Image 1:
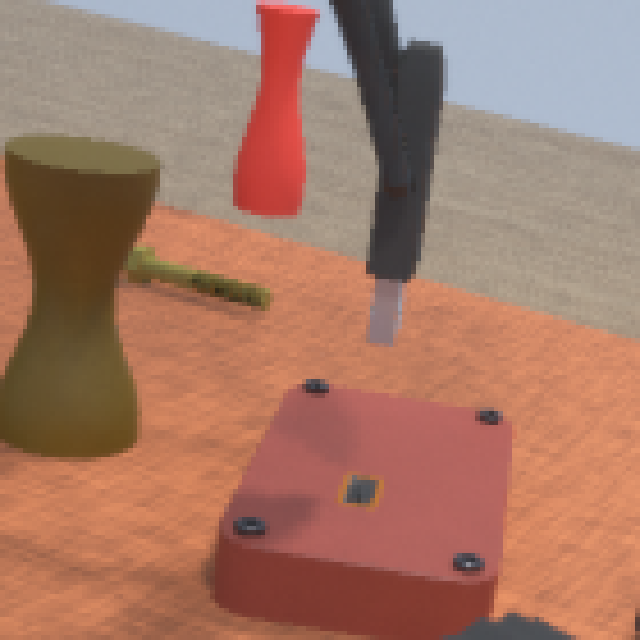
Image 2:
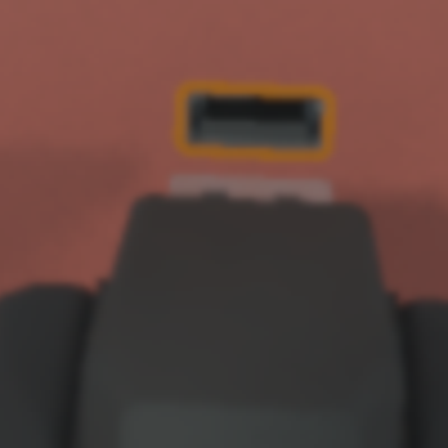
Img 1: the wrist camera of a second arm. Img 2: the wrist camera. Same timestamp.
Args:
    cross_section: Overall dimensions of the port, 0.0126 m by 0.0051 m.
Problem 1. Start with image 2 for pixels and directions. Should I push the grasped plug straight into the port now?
Yes. It's lined up and straight, so guide it straight in.
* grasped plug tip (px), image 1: (383, 335)
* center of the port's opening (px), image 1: (361, 491)
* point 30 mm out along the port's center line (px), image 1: (383, 332)
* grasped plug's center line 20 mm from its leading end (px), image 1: (399, 222)
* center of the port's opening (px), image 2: (254, 121)
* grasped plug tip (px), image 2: (250, 204)
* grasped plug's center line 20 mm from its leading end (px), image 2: (247, 284)
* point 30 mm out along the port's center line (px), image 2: (250, 206)
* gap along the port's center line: 29.4 mm
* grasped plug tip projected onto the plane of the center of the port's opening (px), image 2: (254, 121)
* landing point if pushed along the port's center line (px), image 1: (361, 491)
